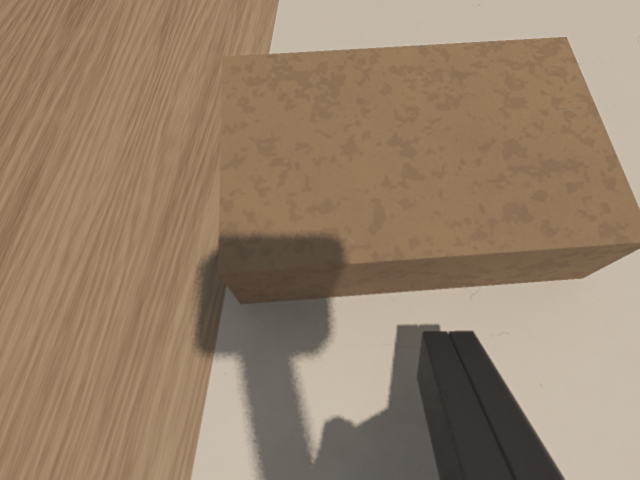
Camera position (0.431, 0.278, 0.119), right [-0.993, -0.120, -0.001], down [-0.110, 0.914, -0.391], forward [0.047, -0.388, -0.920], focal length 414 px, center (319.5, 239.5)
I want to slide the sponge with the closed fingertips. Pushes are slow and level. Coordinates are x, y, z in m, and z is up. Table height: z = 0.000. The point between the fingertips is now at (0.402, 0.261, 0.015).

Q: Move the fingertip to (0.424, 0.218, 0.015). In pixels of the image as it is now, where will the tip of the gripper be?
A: (368, 193)

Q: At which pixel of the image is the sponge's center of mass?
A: (405, 169)

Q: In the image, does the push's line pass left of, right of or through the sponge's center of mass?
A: Left of it

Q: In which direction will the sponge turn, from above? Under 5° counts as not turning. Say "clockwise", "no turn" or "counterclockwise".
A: clockwise
